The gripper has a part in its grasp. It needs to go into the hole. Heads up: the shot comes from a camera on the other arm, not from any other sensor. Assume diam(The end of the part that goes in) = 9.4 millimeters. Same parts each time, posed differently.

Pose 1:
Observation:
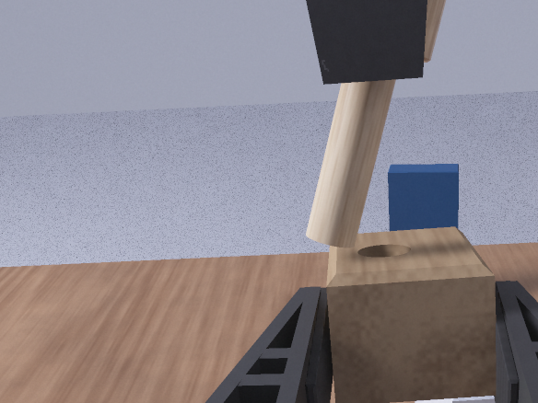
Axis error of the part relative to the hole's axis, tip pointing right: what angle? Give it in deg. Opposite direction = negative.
-18
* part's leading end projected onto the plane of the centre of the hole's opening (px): [331, 258]
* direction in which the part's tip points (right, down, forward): [-0.24, 0.95, 0.21]

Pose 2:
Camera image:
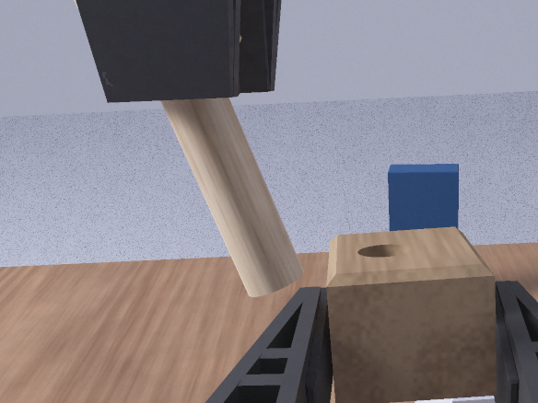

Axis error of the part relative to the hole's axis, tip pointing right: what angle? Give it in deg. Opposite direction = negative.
18
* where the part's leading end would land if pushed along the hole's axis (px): [277, 297]
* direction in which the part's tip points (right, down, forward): [0.37, 0.90, 0.24]

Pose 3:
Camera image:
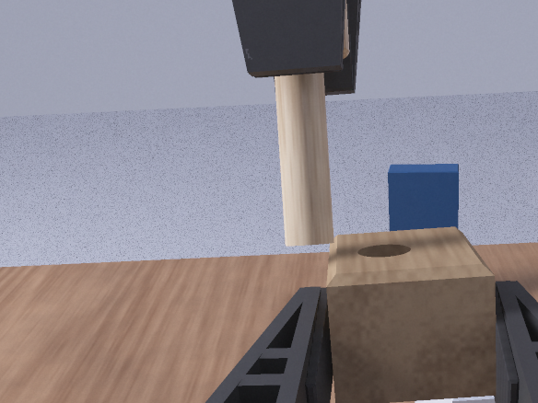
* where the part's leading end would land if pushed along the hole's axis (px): [310, 255]
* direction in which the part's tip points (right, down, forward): [0.06, 1.00, 0.04]

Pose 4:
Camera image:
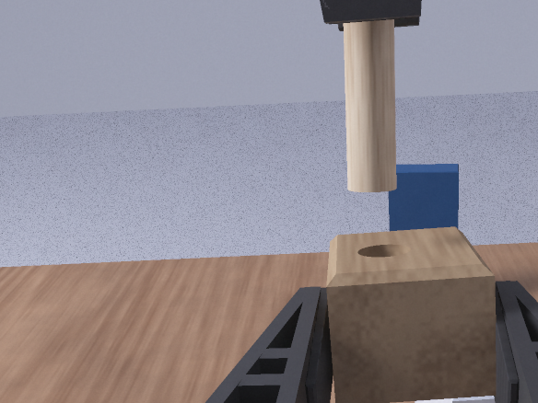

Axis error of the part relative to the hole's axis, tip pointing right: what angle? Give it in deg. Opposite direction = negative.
-2
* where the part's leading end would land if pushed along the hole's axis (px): [375, 247]
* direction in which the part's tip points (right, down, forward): [0.03, 0.98, 0.22]

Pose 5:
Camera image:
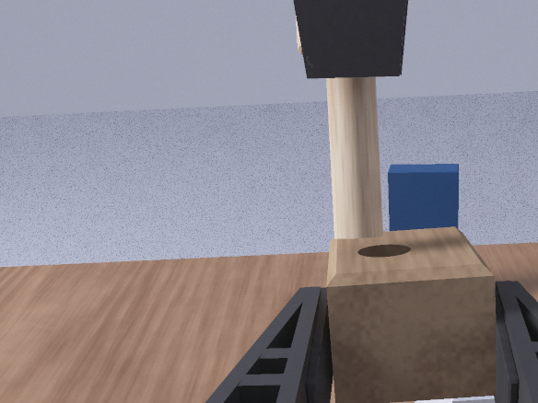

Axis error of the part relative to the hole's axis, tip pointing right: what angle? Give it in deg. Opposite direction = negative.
-1
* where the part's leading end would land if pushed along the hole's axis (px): [360, 251]
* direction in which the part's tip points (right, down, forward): [0.05, 1.00, 0.05]
